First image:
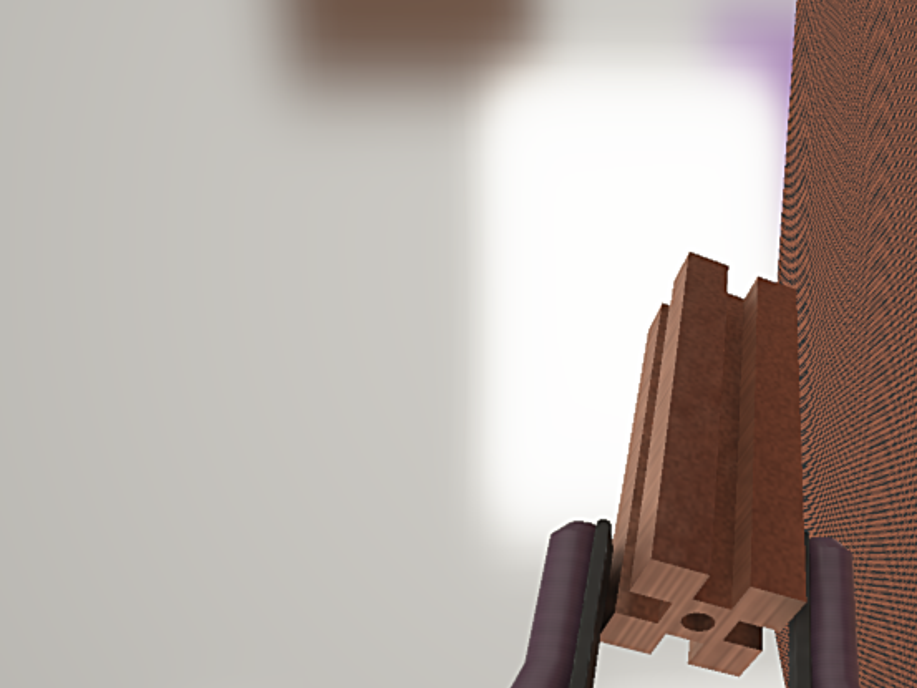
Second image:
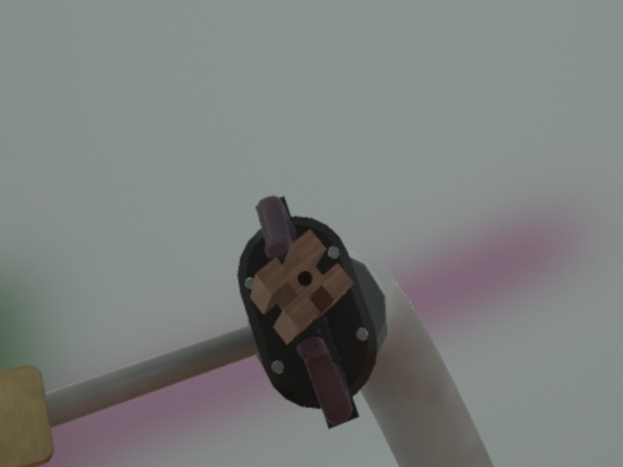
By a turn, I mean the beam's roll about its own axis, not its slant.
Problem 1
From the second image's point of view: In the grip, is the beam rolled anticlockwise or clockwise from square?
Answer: Anticlockwise
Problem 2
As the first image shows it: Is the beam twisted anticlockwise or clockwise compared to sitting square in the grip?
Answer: Clockwise
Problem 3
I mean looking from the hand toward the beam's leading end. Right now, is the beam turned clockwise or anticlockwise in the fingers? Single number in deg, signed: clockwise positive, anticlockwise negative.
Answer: 20.0
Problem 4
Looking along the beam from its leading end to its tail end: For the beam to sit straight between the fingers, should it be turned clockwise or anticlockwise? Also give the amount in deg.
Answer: 20.0° clockwise
